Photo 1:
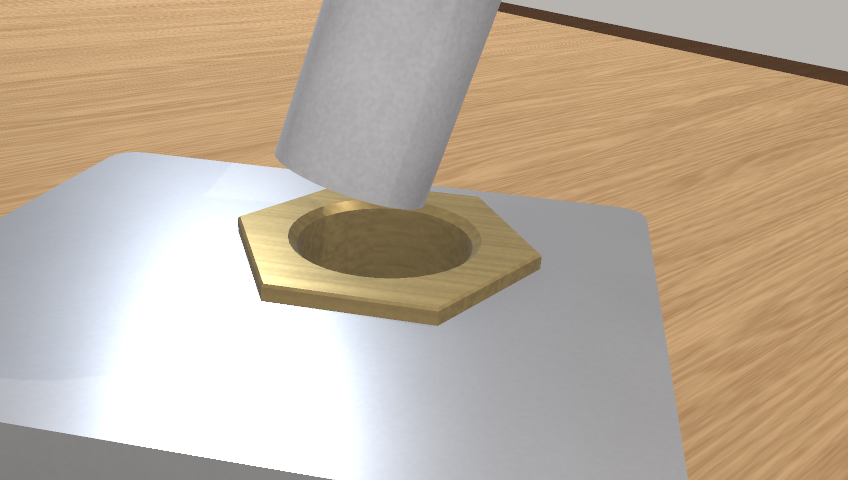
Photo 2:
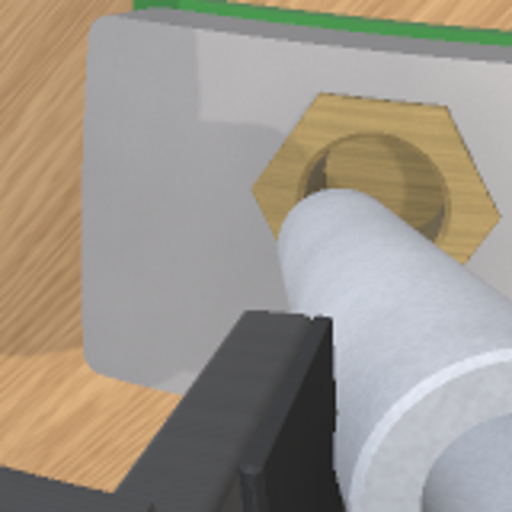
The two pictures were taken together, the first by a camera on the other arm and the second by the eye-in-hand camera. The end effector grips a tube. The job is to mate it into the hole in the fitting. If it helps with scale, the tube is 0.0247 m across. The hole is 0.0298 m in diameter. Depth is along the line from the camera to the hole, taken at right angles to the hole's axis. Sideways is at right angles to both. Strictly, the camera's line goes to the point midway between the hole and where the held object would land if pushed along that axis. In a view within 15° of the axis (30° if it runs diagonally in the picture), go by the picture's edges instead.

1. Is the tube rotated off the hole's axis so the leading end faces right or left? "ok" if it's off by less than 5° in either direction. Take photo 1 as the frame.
Left
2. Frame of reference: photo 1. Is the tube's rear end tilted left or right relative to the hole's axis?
Right
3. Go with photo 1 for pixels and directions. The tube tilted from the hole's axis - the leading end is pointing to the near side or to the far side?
Near side
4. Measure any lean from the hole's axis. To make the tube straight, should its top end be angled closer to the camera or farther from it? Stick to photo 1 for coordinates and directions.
It should be angled closer to the camera.
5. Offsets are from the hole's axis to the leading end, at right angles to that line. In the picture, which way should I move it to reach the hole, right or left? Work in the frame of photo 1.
right
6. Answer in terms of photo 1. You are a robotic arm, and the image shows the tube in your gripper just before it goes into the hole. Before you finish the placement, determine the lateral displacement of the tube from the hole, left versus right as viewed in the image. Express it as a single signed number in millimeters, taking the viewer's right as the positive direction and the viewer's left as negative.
-5.8 mm
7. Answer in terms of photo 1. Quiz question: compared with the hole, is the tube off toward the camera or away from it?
Toward it
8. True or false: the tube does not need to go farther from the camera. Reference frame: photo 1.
False
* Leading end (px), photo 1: [351, 177]
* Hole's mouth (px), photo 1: [385, 234]
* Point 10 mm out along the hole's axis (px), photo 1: [387, 178]
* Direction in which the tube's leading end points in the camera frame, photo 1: [-0.35, 0.90, 0.26]
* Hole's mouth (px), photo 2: [372, 206]
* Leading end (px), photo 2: [340, 248]
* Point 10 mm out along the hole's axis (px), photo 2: [366, 221]
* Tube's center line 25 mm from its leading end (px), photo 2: [357, 274]
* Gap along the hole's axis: 11.8 mm
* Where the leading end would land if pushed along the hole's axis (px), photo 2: [349, 230]
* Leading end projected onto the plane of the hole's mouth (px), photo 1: [350, 245]
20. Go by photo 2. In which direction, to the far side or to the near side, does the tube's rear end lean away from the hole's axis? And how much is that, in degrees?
16° to the near side
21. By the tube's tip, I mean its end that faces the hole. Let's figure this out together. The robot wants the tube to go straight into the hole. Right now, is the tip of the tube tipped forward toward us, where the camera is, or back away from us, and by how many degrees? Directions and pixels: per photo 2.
Back away from us, 16 degrees.
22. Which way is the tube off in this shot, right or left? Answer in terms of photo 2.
It's off to the left.
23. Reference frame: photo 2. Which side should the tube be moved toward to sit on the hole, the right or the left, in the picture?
right
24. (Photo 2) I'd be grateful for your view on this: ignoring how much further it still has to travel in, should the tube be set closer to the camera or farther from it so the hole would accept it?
closer
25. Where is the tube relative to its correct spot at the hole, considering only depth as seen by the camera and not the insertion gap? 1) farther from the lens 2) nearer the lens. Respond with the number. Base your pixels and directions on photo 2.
1
